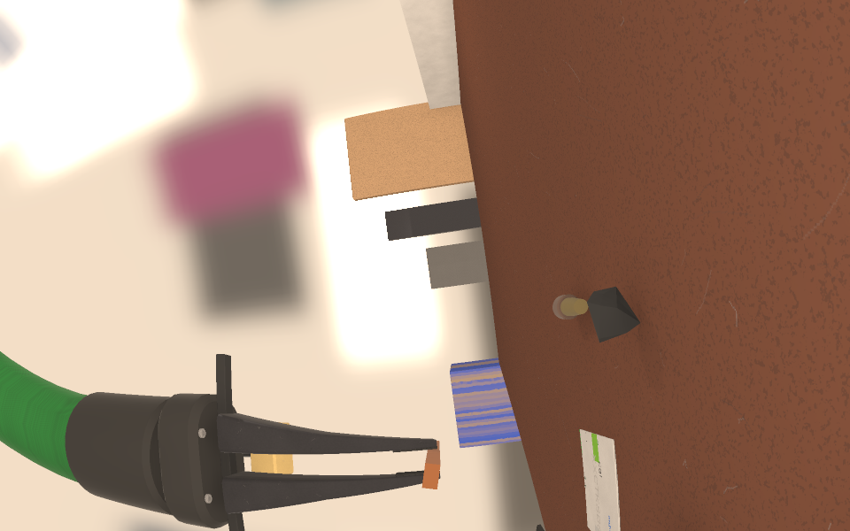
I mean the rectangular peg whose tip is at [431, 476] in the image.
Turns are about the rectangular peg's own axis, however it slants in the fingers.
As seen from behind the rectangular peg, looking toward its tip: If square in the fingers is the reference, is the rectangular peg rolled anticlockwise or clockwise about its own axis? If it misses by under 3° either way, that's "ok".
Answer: Anticlockwise
